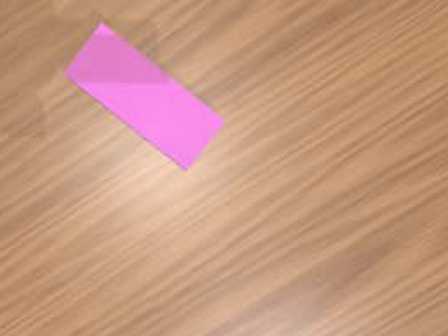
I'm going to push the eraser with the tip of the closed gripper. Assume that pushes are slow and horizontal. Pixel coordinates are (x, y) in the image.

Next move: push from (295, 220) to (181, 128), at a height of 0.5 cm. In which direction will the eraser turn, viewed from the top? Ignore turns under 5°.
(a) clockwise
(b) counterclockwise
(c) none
c

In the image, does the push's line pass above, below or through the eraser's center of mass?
Through it

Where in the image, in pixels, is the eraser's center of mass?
(145, 99)

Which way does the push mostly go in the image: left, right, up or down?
left
